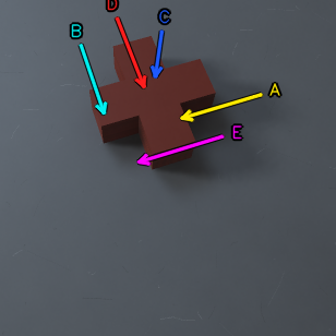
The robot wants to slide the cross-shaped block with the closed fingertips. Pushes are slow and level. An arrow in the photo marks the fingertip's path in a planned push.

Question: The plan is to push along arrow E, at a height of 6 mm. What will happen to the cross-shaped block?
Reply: It slides, and turns clockwise by about 45° (seen from above).
